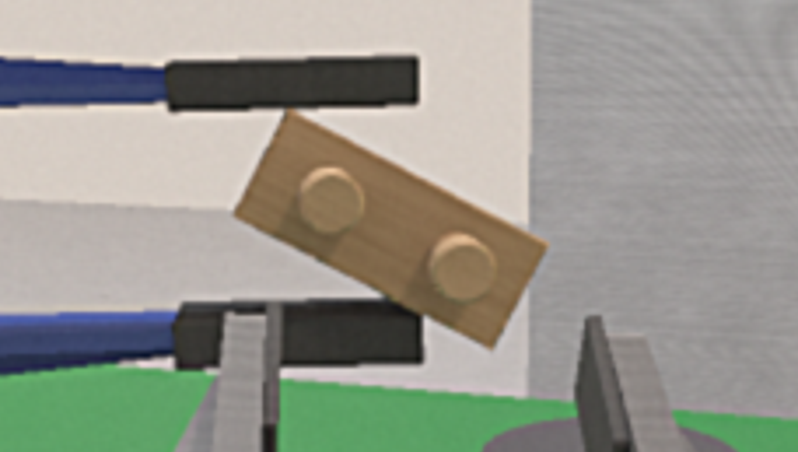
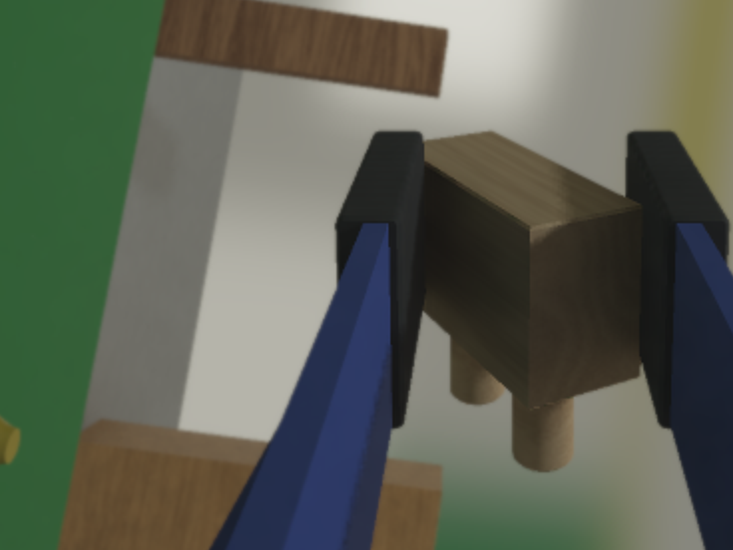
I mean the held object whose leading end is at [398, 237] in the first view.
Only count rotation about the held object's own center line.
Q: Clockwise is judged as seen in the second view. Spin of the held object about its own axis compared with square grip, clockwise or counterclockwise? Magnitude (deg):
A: Counterclockwise, 28.7°
